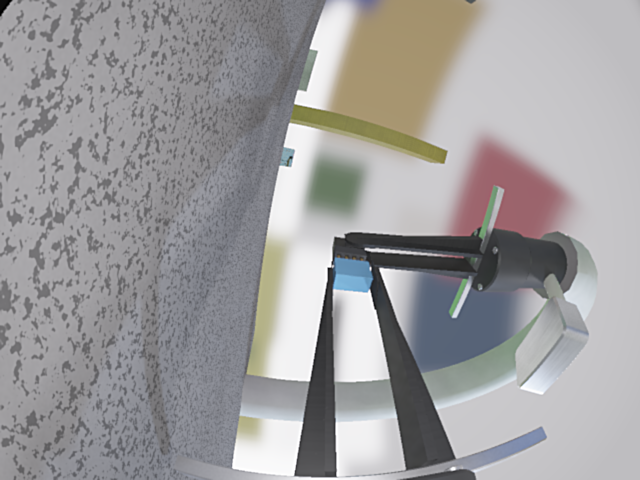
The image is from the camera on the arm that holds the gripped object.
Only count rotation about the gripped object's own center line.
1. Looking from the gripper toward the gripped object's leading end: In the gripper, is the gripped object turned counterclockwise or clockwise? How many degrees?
Clockwise, 9 degrees

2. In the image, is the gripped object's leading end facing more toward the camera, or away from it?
Away
